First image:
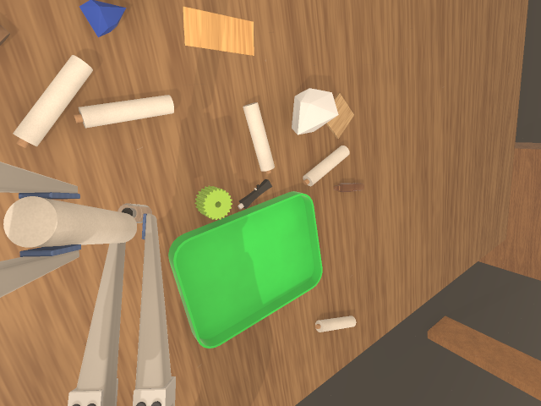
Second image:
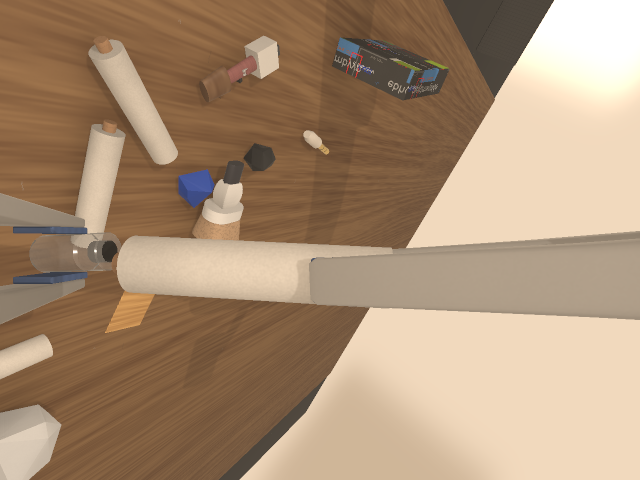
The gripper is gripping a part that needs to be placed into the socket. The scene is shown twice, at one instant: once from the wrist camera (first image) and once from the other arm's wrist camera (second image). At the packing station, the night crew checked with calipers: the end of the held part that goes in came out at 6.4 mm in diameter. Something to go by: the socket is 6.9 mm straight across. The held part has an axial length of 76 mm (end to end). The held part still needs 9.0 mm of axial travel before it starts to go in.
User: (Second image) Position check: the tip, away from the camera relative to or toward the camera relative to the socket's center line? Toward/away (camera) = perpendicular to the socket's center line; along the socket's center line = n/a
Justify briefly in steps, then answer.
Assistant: The second image: tip at [118, 263], socket at [109, 251]
The first image: tip at [125, 228], socket at [127, 213]
Let g be the gap along the axis, d the offset away from the second image's camera, and s the offset downward in the second image
s ≈ 3.6 mm
In the second image it looks 2.0 mm out along the axis: 0.79 g + 0.62 d - 0.01 s = 2.0
In the first image it looks 8.1 mm across the axis (down is positive): -1.0 d - 0.02 s = 8.1
Solving: g = 9.0 mm, d = -8.2 mm
Answer: Toward
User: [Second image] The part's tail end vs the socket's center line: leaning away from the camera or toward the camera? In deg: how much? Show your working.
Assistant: If it were straight, the part would be seen about 53° from end-on
It's seen about 56° from end-on
Its tail end leans 56 - 53 = 3° away from the camera, so its tip points toward the camera
Answer: Away, 3°
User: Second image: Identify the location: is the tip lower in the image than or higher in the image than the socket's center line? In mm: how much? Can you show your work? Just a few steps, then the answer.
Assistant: Tip at [118, 263], socket at [109, 251]
Gap along the axis ≈ 9.0 mm
Pushed straight in, it lands at [90, 264]
Its miss has a component of 12.1 px down in the image
Scale that way ≈ 3.35 px/mm
Offset = 12.1 / 3.35 = 3.6 mm
Answer: Lower, 3.6 mm
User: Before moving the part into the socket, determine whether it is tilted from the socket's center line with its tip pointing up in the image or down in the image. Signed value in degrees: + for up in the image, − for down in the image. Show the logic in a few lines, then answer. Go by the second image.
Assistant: Tip at [118, 263]
50 mm back along its center line: [292, 272]
If it were straight, that would be at [289, 257]
The difference has a component of 16.0 px down in the image
At about 3.74 px/mm, that's 16.0 / 3.74 = 4.3 mm
Its tail end leans asin(4.3 / 50) = 5° that way, so its tip points up in the image
Answer: 5
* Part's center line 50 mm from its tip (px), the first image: [76, 224]
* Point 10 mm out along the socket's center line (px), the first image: [118, 213]
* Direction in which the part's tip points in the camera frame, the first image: [-0.07, 0.11, 0.99]
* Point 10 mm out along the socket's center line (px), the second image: [139, 250]
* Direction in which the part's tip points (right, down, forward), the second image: [-0.99, -0.05, 0.09]
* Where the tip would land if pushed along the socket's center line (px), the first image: [132, 227]
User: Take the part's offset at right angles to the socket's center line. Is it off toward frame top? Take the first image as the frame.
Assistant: No
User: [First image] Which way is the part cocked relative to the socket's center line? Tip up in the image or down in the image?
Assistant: Down
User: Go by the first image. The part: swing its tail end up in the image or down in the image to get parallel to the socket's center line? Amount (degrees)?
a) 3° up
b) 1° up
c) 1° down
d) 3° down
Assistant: d
